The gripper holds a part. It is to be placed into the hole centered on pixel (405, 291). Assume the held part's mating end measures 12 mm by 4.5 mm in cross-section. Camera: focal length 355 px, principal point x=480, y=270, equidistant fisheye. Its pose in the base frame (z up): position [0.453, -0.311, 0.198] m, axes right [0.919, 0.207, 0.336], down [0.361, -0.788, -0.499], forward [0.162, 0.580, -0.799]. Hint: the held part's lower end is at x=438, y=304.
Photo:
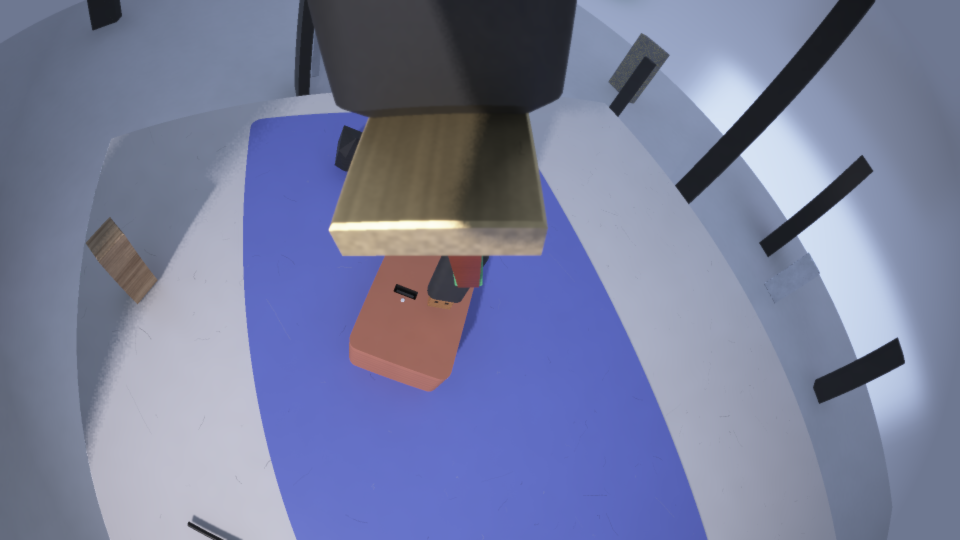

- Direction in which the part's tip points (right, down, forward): [-0.35, 0.54, 0.77]
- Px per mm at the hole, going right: 1.9
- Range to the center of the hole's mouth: 19.0 cm
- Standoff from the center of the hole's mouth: 7 mm
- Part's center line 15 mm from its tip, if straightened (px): x=446, y=291
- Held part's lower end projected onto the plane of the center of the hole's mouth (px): x=435, y=309
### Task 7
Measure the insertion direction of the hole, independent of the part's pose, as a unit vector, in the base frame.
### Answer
[0.00, 0.00, -1.00]
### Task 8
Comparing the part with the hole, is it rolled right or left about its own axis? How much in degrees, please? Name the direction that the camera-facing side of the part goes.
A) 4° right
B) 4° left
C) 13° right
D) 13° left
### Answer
C
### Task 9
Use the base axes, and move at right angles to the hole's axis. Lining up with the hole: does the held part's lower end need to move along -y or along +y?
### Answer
+y
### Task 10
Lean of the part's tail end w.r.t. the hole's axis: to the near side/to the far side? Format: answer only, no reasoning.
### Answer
Far side
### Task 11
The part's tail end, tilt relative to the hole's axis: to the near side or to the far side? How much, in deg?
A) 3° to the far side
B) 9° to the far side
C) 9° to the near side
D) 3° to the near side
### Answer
A
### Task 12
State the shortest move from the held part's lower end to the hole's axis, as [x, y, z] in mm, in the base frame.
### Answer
[-18.2, 3.4, 0.0]
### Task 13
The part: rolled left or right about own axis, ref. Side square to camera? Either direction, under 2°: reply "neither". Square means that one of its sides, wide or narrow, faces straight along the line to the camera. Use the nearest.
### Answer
Right
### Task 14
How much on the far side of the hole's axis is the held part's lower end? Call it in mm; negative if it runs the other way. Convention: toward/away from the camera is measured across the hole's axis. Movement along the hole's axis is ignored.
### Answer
-2
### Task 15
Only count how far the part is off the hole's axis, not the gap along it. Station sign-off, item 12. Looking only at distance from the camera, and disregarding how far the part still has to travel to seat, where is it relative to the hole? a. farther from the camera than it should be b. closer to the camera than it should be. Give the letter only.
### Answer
b
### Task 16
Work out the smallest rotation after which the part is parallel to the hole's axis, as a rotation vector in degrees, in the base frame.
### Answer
[3, 0, 0]
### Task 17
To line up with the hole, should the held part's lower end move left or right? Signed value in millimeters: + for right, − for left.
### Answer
-18
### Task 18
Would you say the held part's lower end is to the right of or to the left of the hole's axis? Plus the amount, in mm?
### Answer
18 mm right
